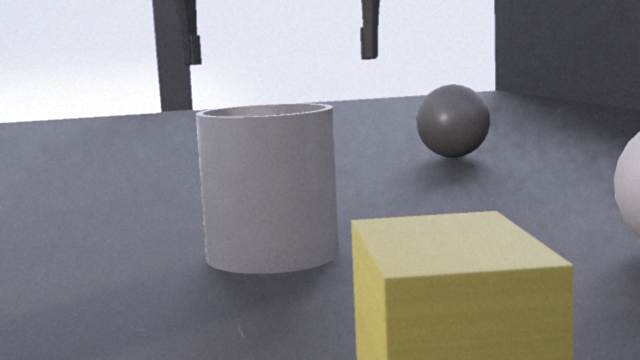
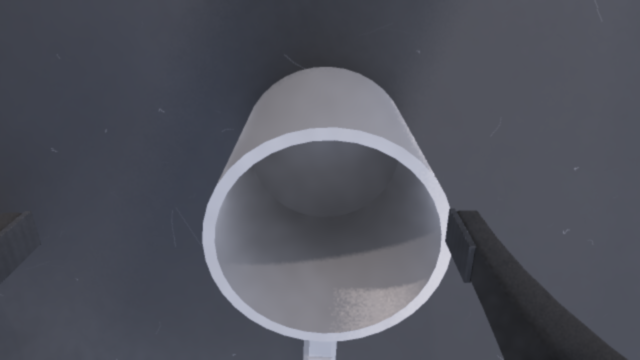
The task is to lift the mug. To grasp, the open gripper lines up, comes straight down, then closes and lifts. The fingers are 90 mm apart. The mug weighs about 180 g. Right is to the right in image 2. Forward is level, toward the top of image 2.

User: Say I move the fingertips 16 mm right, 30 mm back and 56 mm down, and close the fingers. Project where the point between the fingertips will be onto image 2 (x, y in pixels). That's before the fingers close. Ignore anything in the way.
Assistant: (316, 217)

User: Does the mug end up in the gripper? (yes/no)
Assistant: yes
